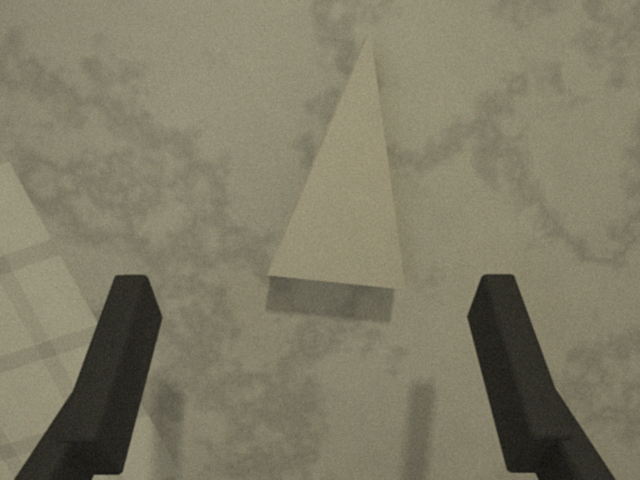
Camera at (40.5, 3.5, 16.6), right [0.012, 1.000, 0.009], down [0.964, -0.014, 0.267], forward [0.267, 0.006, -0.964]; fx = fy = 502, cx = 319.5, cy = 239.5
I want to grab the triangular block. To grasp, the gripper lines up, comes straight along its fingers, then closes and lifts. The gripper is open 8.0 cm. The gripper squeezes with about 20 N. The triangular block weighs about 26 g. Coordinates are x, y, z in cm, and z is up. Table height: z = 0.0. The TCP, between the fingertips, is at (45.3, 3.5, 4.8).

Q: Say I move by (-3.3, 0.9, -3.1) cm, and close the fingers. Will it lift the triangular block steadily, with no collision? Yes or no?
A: Yes

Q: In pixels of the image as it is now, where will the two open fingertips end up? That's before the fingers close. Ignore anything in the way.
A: (208, 152) and (479, 153)

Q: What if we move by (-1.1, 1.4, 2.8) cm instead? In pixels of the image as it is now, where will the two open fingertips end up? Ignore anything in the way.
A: (177, 296) and (590, 295)

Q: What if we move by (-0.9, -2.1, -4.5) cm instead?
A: (130, 222) and (370, 222)
